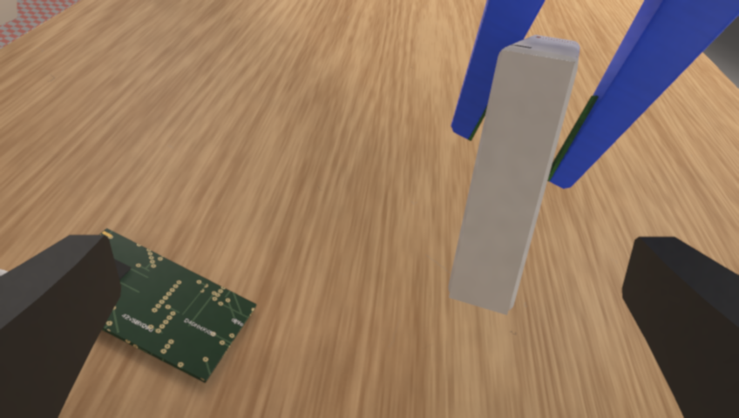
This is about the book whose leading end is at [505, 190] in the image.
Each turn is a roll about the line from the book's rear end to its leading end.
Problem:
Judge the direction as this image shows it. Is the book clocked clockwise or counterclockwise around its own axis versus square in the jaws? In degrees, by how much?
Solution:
Counterclockwise, 18°

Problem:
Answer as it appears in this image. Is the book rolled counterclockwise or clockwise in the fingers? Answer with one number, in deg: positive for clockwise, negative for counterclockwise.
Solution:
-18

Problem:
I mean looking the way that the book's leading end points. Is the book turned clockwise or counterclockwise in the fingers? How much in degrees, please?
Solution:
Clockwise, 18°
